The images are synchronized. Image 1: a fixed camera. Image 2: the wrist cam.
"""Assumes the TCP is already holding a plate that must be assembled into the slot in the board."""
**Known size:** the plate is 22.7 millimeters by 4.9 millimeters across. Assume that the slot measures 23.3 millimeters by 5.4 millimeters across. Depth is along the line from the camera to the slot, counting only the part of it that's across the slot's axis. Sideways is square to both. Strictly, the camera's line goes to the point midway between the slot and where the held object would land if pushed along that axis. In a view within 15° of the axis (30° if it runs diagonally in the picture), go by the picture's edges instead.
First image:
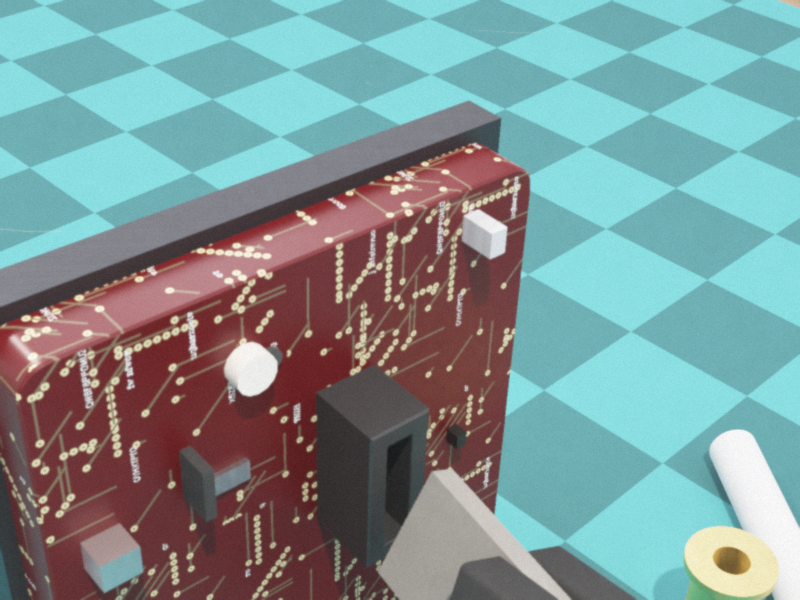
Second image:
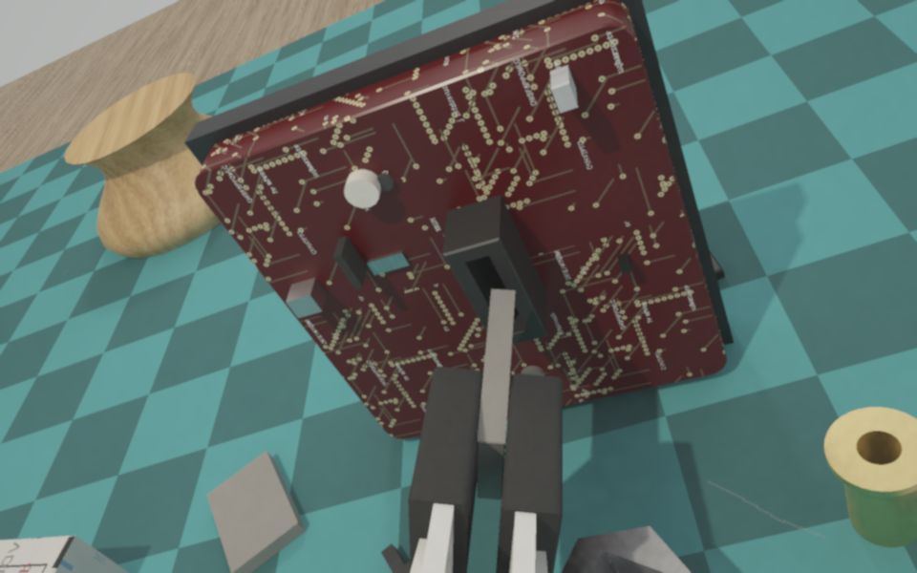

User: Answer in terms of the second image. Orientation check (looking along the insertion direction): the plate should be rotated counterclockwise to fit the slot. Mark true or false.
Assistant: True
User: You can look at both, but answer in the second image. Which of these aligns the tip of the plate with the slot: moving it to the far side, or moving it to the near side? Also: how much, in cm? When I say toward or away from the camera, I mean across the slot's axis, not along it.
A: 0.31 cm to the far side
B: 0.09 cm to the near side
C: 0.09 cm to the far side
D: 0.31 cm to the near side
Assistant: D
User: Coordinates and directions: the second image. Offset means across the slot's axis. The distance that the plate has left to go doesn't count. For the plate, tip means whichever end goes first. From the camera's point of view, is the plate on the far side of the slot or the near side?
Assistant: The far side
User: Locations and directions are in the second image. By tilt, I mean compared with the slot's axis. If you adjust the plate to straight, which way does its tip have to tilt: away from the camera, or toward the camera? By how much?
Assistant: Away from the camera, 7 degrees
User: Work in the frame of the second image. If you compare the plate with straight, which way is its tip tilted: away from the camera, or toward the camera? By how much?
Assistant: Toward the camera, 7 degrees
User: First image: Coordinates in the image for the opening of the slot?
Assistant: (398, 491)
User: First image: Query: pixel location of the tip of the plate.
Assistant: (413, 520)
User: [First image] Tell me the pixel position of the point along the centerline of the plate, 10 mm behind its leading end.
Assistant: (448, 561)
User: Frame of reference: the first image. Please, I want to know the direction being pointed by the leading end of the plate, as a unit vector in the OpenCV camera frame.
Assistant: [-0.57, -0.57, 0.60]
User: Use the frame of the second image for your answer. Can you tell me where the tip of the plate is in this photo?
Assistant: (501, 323)
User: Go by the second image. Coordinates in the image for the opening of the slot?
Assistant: (497, 298)
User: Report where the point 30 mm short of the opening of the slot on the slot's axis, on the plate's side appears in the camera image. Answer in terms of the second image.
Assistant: (493, 408)
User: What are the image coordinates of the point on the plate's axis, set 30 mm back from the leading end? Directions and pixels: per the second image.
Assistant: (492, 448)
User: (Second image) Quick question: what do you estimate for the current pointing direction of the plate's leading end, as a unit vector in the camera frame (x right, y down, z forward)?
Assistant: [0.10, -0.76, 0.64]
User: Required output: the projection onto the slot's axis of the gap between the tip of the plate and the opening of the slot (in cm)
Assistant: 0.45 cm
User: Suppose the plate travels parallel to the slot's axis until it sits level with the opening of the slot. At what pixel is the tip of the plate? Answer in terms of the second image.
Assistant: (502, 308)
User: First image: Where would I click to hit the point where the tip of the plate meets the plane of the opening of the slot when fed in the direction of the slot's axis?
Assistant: (396, 505)
